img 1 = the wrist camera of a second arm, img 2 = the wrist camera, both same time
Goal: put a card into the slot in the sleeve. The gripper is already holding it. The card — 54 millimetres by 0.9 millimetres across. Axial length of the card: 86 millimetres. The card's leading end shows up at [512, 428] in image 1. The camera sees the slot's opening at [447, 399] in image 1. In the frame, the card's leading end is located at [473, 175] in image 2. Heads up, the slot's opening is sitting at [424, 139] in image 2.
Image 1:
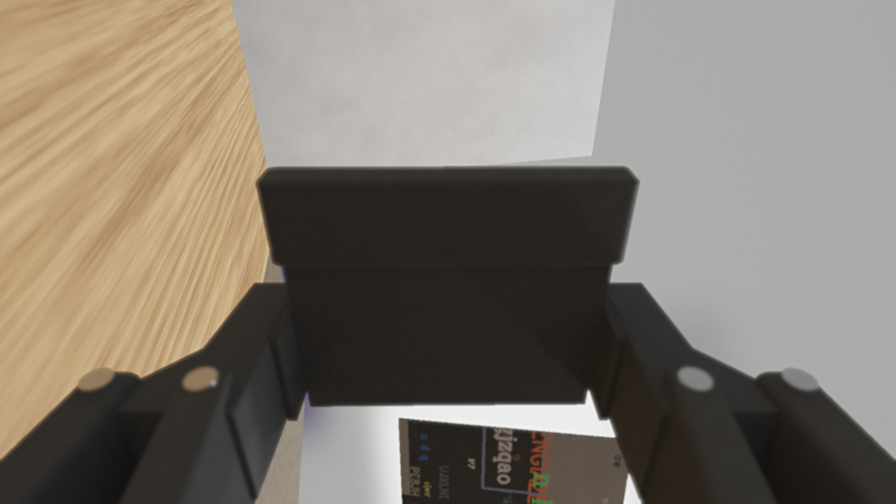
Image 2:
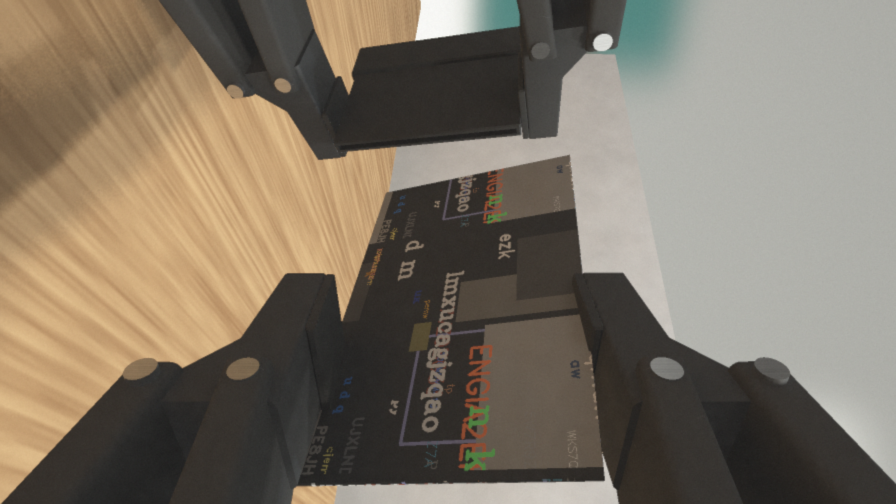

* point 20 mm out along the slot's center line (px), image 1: [447, 461]
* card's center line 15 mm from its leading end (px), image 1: [509, 478]
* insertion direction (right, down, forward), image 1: [0.00, -0.86, -0.51]
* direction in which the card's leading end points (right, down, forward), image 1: [0.00, -0.93, -0.36]
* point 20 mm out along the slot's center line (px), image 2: [416, 188]
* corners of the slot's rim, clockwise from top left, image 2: [339, 145], [514, 128], [514, 133], [341, 150]
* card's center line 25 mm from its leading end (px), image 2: [465, 233]
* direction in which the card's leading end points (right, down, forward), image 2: [0.12, -0.68, 0.72]
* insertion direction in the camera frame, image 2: [0.08, -0.80, 0.60]
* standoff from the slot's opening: 1.32 cm
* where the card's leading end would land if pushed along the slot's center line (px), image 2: [475, 144]
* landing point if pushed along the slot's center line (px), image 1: [516, 387]

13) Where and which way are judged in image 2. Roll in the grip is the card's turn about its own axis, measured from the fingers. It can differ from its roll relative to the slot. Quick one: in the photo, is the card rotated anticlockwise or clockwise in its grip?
It's rotated anticlockwise in its grip.

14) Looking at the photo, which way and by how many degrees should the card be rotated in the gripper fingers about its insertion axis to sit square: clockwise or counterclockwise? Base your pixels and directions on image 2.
clockwise, 17.7°

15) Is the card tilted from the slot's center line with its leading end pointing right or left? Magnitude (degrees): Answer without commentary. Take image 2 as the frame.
2.8° right

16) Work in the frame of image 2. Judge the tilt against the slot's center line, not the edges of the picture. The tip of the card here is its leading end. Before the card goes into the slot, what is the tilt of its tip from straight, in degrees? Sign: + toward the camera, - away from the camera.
-9.4°

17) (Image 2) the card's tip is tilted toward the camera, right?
no

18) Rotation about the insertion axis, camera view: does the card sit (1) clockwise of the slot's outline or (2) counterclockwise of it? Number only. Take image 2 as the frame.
2

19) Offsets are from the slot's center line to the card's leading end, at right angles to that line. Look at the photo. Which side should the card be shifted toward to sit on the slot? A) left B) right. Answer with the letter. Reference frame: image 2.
A

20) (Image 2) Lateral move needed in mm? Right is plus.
-15.3 mm
